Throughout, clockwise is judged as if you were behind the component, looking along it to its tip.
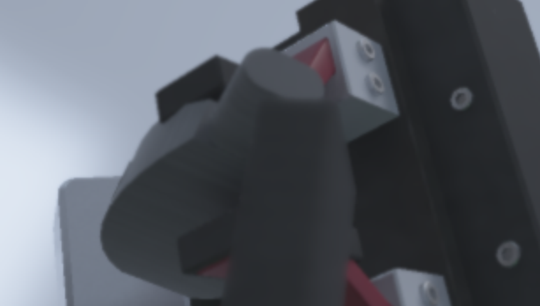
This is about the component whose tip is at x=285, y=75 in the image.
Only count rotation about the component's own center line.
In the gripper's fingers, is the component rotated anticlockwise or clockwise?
Anticlockwise
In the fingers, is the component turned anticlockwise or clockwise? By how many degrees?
29° anticlockwise
